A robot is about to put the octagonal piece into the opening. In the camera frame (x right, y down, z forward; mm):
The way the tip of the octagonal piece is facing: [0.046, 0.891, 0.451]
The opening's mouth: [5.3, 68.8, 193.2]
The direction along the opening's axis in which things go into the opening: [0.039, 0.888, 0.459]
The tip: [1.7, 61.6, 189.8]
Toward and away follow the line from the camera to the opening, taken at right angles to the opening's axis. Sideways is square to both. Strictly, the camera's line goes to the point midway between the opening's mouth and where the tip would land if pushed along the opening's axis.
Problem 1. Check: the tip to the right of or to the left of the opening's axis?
Left
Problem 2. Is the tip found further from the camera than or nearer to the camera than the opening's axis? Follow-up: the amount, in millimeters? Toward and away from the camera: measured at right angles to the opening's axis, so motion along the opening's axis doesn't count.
Further, 0.3 mm
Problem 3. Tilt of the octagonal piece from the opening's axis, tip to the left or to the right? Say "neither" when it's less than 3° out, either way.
neither
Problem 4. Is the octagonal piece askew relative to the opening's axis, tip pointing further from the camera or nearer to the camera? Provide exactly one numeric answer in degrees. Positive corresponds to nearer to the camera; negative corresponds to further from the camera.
0.5
